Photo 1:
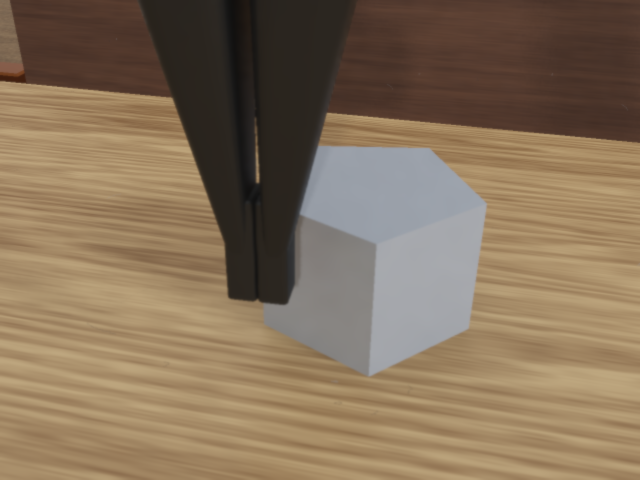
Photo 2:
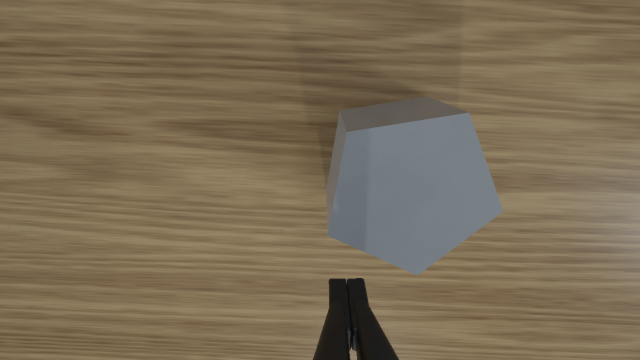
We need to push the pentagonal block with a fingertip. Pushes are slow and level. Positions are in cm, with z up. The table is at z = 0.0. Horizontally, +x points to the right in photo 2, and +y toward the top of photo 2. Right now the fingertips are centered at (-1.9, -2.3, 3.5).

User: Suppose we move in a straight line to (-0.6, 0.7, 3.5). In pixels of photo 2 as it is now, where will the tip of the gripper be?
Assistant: (380, 225)

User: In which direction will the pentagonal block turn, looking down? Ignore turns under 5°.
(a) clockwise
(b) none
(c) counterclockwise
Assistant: b
